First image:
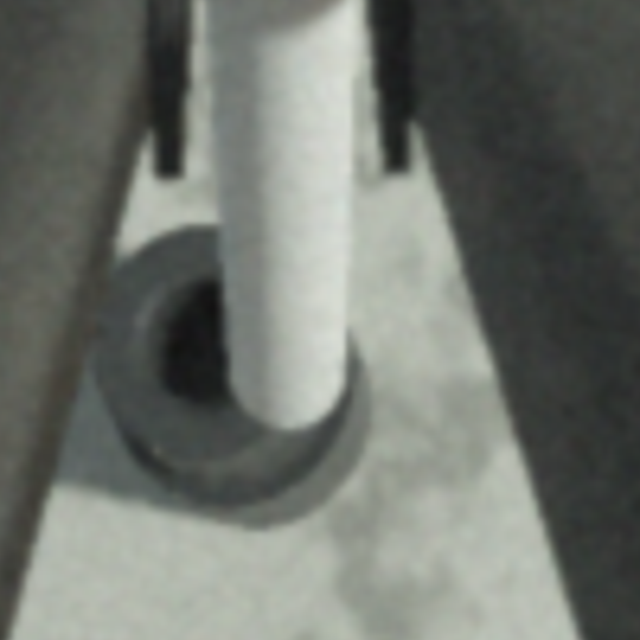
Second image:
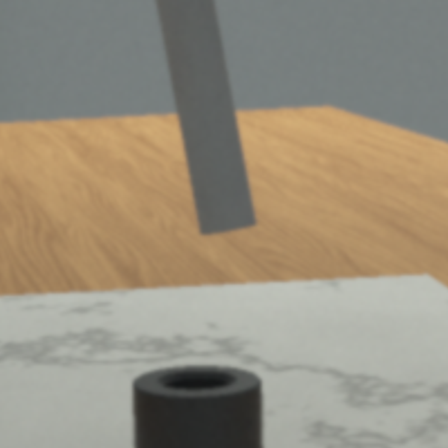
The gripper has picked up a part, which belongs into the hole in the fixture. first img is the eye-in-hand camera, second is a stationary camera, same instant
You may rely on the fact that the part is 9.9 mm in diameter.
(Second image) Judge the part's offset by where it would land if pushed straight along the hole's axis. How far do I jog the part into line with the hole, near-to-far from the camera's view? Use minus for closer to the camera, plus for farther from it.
-11 mm

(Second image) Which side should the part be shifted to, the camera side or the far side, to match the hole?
The camera side, 11 mm.

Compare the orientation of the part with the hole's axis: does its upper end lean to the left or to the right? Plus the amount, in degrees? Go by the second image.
left, 9°

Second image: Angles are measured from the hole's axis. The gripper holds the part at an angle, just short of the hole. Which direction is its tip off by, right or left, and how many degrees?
Right, 9 degrees

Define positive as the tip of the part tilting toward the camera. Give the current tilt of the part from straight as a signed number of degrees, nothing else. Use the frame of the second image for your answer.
6

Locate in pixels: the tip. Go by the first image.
(287, 369)

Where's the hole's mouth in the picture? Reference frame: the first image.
(201, 338)

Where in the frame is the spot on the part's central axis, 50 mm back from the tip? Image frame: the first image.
(282, 149)

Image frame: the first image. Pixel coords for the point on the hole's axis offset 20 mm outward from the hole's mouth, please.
(171, 302)

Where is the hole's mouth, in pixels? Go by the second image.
(196, 380)

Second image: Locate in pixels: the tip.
(228, 229)

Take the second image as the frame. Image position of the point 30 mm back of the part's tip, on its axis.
(196, 57)

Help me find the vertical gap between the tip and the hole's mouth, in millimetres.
24 mm

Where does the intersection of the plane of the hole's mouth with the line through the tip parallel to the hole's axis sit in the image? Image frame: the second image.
(231, 363)

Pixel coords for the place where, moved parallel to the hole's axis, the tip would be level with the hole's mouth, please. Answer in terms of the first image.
(314, 406)
